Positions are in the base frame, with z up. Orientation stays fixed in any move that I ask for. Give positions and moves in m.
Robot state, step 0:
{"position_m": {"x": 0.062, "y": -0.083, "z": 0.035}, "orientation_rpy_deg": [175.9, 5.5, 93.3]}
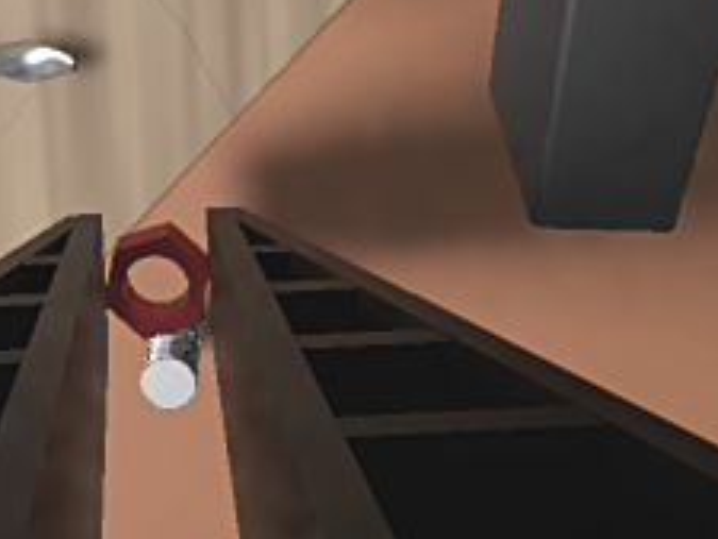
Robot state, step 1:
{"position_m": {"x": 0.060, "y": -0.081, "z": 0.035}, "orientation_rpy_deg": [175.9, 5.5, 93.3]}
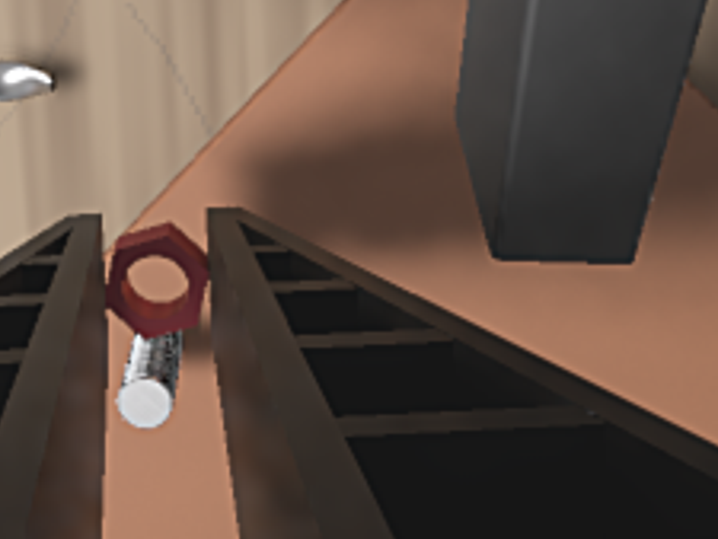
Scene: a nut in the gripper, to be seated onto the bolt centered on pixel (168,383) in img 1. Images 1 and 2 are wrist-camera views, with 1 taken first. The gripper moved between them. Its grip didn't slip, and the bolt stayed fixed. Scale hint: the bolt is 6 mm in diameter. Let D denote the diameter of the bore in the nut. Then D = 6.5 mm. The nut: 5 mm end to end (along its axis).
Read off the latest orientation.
[175.9, 5.5, 93.3]

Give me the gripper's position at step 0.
{"x": 0.062, "y": -0.083, "z": 0.035}

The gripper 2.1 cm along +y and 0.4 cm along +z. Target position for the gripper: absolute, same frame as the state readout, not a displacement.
{"x": 0.060, "y": -0.060, "z": 0.039}
